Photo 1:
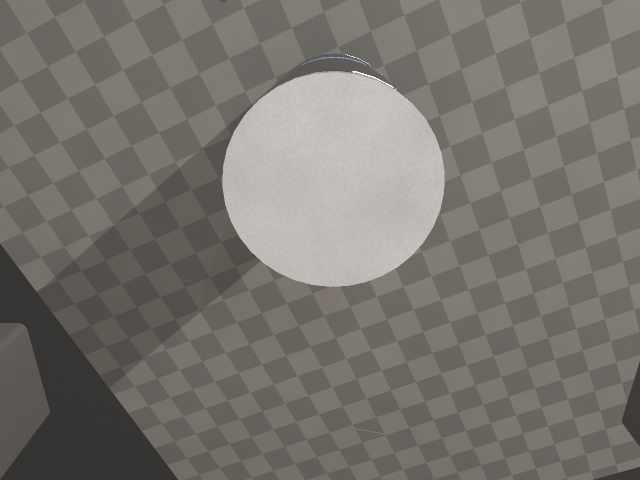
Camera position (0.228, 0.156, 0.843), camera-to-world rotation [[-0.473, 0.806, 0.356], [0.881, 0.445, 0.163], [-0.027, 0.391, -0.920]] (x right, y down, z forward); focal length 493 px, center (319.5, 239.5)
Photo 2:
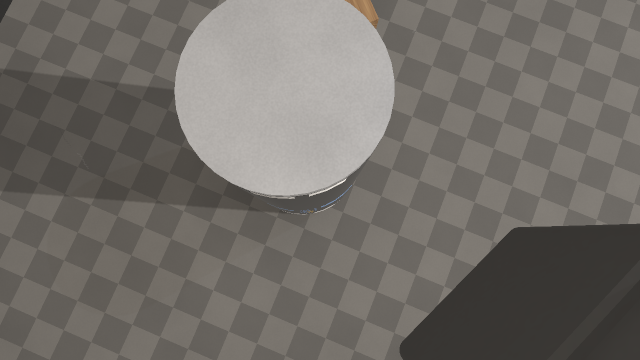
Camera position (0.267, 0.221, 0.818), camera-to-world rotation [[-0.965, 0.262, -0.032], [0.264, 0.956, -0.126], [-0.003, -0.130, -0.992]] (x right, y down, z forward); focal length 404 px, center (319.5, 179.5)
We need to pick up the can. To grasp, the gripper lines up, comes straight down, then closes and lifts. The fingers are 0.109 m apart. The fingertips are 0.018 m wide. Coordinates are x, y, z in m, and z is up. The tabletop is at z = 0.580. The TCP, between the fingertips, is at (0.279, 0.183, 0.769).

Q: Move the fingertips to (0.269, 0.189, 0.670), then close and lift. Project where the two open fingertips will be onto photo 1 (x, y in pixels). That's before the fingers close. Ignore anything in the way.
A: (210, 185) and (511, 187)

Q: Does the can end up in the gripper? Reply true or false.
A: true

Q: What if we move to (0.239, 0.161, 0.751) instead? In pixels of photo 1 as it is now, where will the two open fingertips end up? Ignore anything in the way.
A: (37, 104) and (634, 104)

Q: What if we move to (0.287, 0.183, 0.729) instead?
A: (115, 294) and (528, 298)

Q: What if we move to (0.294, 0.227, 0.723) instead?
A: (255, 366) and (627, 371)
